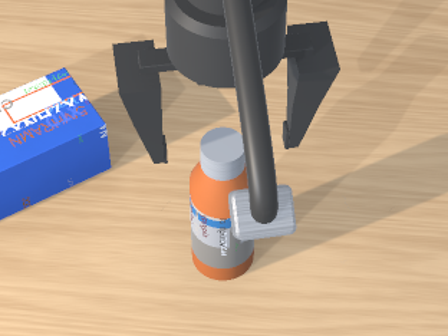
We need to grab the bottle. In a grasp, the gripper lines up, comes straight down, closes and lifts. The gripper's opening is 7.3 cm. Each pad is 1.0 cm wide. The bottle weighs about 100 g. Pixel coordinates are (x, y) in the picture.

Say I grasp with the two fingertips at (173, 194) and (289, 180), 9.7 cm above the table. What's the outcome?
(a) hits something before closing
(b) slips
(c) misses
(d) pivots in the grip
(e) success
b
